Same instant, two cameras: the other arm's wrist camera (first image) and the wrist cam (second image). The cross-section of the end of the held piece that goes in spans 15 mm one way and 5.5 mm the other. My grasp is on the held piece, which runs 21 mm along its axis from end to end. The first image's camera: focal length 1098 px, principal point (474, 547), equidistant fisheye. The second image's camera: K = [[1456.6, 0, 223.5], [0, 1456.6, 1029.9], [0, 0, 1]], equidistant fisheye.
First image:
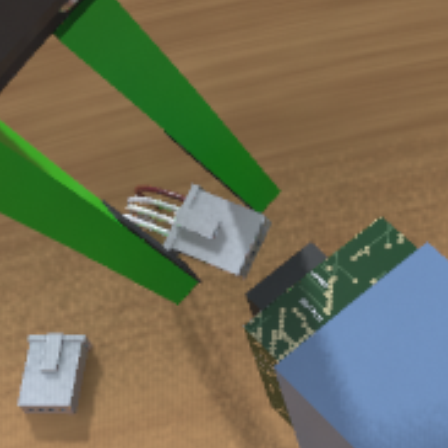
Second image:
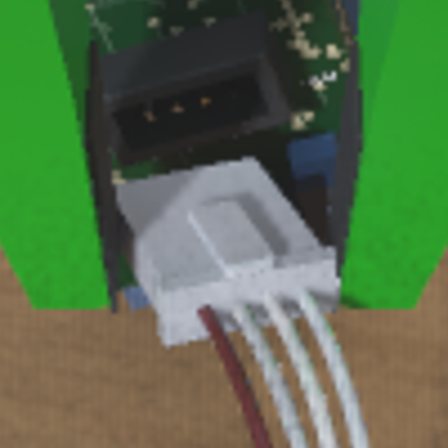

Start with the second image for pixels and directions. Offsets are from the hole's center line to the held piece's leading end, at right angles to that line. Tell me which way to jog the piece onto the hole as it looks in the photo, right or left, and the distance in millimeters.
Right, 0.8 millimeters

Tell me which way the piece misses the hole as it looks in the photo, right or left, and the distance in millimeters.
Left, 0.8 millimeters

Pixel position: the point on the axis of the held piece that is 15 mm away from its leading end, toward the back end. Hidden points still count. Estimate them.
(232, 269)

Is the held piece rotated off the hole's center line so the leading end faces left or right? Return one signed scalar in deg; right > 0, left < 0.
-19

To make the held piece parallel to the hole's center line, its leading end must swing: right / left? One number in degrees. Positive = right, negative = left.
19

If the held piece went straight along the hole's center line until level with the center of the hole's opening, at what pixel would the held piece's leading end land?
(182, 130)

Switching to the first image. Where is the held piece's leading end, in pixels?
(255, 248)

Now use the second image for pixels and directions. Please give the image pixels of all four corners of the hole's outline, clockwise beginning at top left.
(110, 112), (253, 72), (271, 114), (131, 152)

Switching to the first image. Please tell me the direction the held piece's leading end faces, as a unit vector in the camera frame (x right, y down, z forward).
[0.90, 0.42, -0.10]

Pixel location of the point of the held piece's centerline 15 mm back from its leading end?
(201, 226)

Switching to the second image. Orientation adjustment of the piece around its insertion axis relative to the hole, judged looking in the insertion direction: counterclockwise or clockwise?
counterclockwise

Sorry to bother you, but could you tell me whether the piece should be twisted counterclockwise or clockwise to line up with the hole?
Counterclockwise

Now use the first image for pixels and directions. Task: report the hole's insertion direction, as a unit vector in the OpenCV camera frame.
[0.70, 0.69, -0.19]

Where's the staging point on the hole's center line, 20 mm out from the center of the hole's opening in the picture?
(225, 225)

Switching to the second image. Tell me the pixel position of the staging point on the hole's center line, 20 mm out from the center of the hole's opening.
(188, 229)

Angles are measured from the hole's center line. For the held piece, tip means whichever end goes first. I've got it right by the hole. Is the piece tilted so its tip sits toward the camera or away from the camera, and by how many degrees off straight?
Tip away from the camera, 8°

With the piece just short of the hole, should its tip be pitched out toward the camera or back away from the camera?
Out toward the camera

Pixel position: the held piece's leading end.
(181, 192)

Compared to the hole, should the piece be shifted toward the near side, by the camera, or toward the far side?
Toward the near side, 2.3 mm.

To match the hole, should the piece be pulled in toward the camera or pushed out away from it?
Pulled in

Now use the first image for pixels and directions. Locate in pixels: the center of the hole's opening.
(280, 277)

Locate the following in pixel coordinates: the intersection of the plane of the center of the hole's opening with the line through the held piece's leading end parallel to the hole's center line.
(286, 277)

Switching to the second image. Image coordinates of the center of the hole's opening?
(190, 112)

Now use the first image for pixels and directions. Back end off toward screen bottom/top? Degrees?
Toward screen bottom, 19°

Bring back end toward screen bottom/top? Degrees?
Toward screen top, 19°

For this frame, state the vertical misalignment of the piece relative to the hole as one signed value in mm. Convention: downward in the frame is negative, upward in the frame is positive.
+1.0 mm
